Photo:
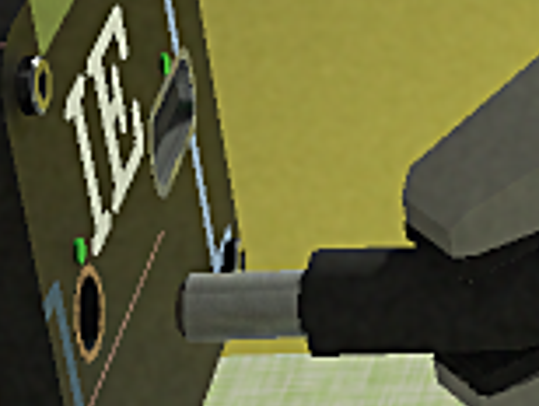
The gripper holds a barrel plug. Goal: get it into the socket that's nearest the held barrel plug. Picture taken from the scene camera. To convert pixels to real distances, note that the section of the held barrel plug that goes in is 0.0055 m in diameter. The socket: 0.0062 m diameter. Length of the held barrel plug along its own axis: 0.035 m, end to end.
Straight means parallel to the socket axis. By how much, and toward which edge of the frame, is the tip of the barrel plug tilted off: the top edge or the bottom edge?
2.1° toward the top edge
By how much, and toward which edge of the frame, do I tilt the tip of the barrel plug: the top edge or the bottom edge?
2.1° toward the bottom edge
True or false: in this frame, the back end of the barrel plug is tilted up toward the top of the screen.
False
